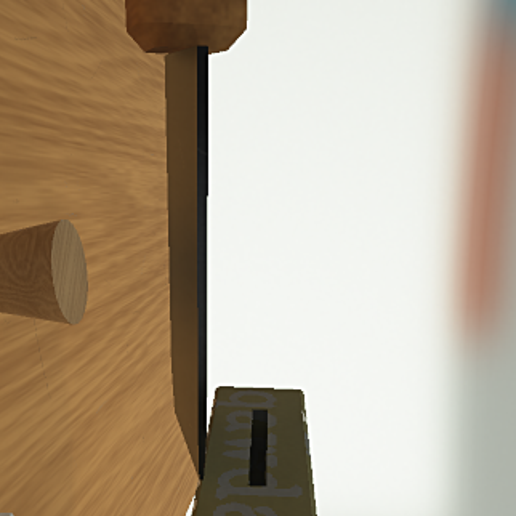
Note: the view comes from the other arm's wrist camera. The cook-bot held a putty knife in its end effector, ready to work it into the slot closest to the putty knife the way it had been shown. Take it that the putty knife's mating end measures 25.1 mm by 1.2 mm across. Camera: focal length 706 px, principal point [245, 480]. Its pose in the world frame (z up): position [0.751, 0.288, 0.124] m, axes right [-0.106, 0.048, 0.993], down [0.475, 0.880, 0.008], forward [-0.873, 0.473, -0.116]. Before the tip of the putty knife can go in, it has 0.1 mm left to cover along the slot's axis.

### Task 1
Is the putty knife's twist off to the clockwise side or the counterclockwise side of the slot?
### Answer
counterclockwise
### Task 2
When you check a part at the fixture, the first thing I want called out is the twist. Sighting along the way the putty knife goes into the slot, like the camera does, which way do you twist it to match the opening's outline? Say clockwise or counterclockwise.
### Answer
clockwise
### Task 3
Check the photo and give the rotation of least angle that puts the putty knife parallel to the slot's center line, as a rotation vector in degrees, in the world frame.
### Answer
[0, 0, 0]
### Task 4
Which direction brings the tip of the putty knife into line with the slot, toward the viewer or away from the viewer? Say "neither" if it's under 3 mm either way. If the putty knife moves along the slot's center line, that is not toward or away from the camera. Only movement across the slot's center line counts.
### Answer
neither
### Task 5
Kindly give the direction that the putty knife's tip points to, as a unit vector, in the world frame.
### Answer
[0.00, 1.00, -0.08]
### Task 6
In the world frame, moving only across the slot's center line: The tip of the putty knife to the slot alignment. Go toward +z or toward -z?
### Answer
+z
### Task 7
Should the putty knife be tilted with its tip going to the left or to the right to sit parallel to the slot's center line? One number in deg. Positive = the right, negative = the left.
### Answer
0
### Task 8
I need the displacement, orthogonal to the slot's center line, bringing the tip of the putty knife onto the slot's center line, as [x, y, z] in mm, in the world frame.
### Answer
[-1.8, 0.8, 10.5]
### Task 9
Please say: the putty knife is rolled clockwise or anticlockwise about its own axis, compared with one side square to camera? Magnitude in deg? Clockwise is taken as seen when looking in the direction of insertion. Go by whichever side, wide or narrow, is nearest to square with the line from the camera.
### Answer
Anticlockwise, 9 deg
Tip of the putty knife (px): [187, 442]
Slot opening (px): [258, 443]
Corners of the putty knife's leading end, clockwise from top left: [175, 412], [178, 412], [203, 478], [198, 478]
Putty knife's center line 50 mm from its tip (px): [183, 52]
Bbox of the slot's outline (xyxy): [247, 409, 267, 486]
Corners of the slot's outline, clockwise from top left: [252, 409], [267, 409], [266, 486], [247, 485]
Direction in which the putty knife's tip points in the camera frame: [-0.03, 0.88, 0.48]
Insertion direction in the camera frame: [-0.03, 0.88, 0.48]
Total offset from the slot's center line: 10.7 mm
